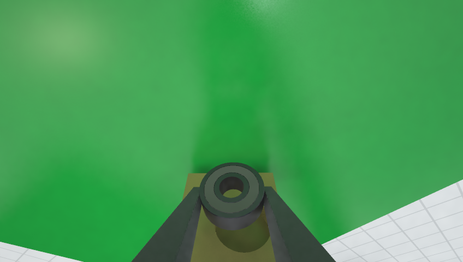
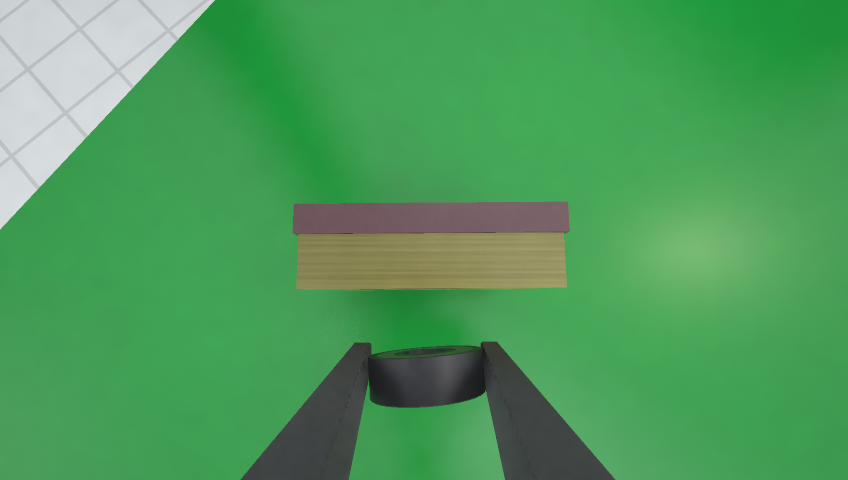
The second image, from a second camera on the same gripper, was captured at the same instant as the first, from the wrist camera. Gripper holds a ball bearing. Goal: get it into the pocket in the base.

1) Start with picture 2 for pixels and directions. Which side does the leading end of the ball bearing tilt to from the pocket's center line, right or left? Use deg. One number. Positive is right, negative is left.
-3.8
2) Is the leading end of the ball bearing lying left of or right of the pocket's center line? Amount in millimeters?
right, 6.0 mm
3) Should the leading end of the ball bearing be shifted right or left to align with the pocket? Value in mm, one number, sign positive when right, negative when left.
-6.0
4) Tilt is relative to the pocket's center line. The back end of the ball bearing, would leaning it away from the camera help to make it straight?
Yes
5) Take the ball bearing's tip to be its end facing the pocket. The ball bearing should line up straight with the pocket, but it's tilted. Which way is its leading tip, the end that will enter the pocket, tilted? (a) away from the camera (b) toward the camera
a
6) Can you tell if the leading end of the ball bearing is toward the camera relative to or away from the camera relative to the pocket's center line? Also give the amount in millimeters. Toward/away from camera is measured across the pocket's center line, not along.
away, 2.6 mm
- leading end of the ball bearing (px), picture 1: (233, 199)
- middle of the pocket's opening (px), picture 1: (242, 221)
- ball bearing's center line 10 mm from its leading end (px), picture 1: (231, 189)
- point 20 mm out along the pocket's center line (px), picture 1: (243, 202)
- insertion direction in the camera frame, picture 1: [0.01, 0.81, 0.59]
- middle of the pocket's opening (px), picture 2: (405, 289)
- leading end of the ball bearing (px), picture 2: (424, 351)
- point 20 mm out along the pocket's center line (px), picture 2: (405, 356)
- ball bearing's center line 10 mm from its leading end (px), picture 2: (427, 385)
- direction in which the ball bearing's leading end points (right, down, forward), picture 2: [-0.07, -0.98, 0.20]
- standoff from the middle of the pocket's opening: 19.1 mm
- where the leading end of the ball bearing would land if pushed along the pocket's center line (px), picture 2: (424, 289)
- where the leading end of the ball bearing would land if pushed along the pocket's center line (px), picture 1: (233, 217)
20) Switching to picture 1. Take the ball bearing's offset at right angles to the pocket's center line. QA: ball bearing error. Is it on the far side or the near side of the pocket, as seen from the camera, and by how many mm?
Far side, 2.5 mm
